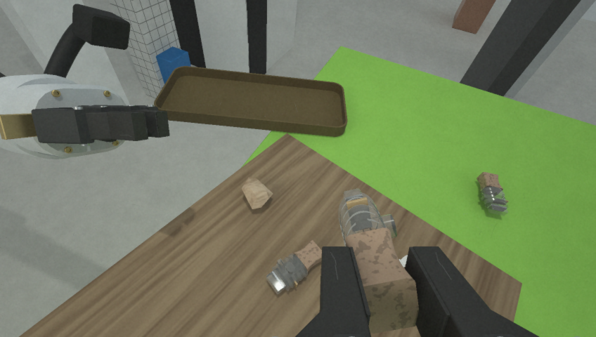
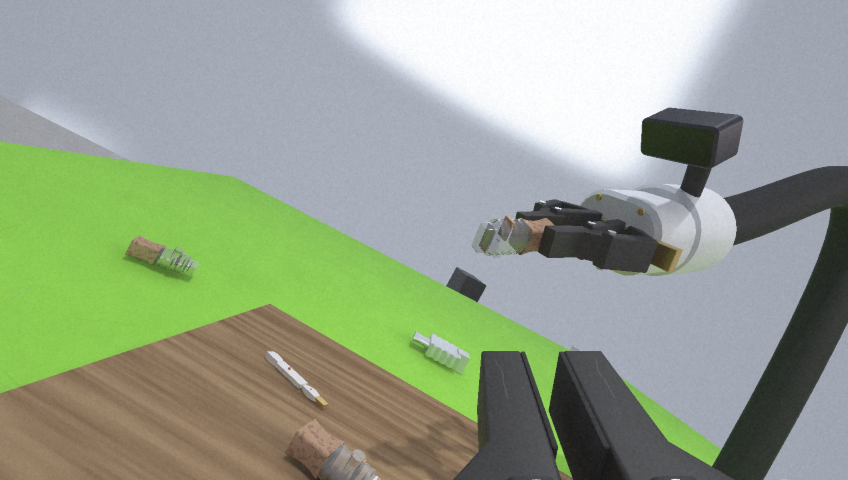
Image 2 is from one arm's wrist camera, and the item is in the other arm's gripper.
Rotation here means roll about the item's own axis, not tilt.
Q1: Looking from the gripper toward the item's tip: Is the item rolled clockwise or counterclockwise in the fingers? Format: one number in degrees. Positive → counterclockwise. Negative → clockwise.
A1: 15
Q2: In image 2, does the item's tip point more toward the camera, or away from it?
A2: toward
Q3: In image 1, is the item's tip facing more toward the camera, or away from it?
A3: away
